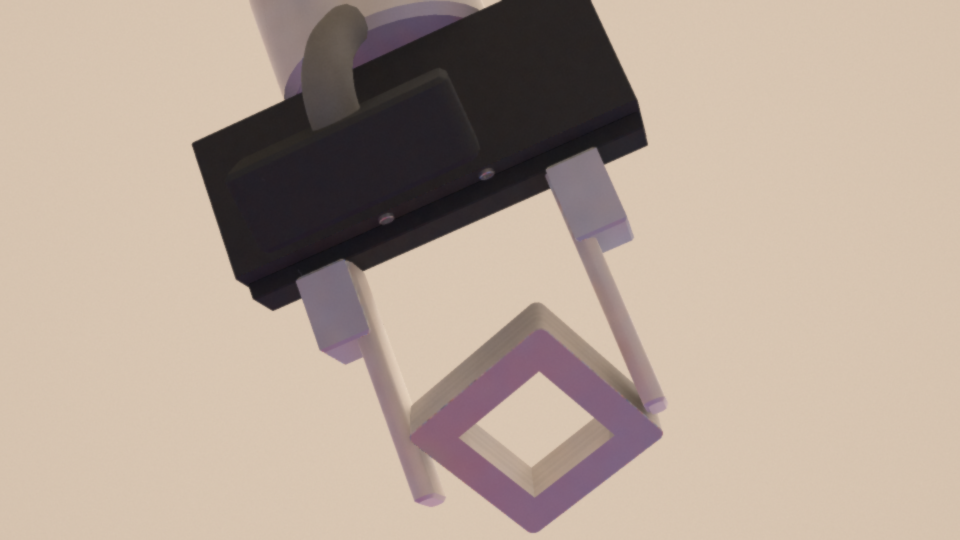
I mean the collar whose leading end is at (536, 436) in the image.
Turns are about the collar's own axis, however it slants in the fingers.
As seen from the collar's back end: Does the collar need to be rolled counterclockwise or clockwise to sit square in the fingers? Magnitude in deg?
21° counterclockwise
